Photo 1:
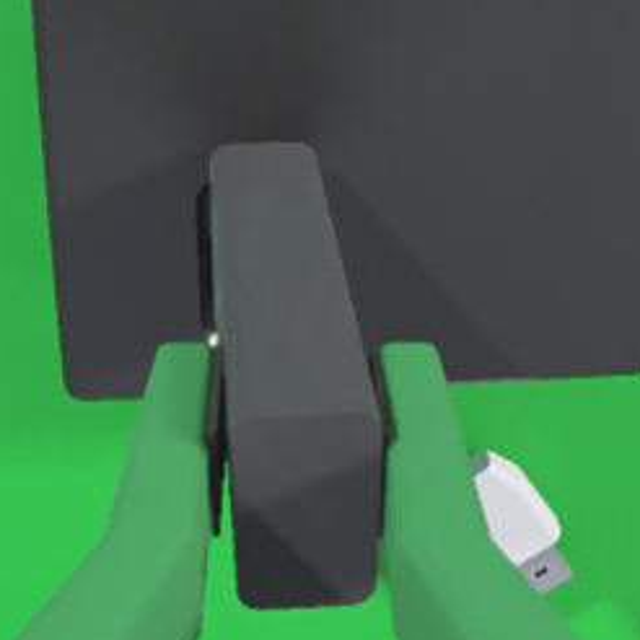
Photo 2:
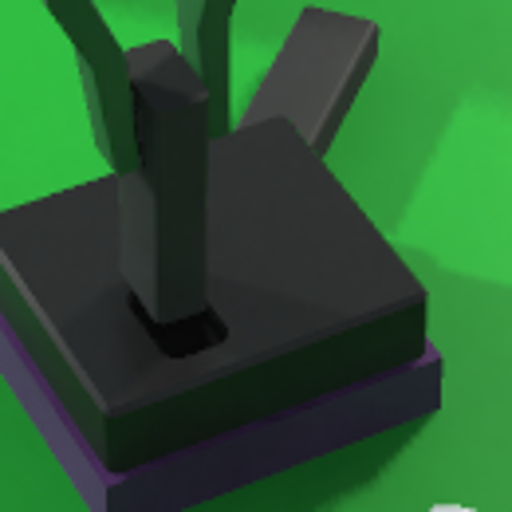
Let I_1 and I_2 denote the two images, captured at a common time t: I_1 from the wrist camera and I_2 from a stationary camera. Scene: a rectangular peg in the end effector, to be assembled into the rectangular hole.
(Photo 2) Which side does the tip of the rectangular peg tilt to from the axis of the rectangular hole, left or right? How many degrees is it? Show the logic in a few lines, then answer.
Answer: Tip at x=163, y=286
50 mm back along its center line: x=162, y=106
If it were straight, that would be at x=156, y=104
The difference has a component of 6.4 px right
At about 5.08 px/mm, that's 6.4 / 5.08 = 1.3 mm
Its tail end leans asin(1.3 / 50) = 1° that way, so its tip points left
=> Left, 1°

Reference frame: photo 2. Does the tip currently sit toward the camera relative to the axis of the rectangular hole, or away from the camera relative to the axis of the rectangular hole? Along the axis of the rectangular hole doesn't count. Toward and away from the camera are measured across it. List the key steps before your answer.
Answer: Photo 2: tip at x=163, y=286, rectangular hole at x=177, y=316
Photo 1: tip at x=263, y=222, rectangular hole at x=262, y=264
Let g be the gap along the axis, d the offset away from photo 2's camera, and s the offset to the right in photo 2
s ≈ -2.7 mm
In photo 2 it looks 6.3 mm out along the axis: 0.71 g + 0.7 d = 6.3
In photo 1 it looks -4.8 mm out along the axis: 0.43 g - 0.79 d + 0.44 s = -4.8
Solving: g = 2.8 mm, d = 6.1 mm
=> Away

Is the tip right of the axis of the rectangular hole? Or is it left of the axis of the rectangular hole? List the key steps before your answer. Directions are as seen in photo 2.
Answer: Tip at x=163, y=286, rectangular hole at x=177, y=316
Gap along the axis ≈ 2.7 mm
Pushed straight in, it lands at x=163, y=296
Its miss has a component of 12.8 px left
Scale that way ≈ 4.77 px/mm
Offset = 12.8 / 4.77 = 2.7 mm
=> Left

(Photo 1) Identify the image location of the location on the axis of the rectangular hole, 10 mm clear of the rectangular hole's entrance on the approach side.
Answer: x=266, y=301

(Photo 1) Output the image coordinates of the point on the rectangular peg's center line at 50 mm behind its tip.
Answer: x=299, y=462

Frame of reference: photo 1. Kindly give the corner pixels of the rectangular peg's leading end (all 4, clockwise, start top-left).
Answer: x=209, y=144, x=315, y=141, x=314, y=296, x=213, y=300

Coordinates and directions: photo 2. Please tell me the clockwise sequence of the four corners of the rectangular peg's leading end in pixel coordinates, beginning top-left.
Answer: x=116, y=265, x=168, y=248, x=210, y=308, x=157, y=326

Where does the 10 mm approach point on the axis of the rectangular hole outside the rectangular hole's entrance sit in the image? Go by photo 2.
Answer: x=176, y=282

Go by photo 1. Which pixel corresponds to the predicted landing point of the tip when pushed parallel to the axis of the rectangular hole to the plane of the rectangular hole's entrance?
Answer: x=262, y=213
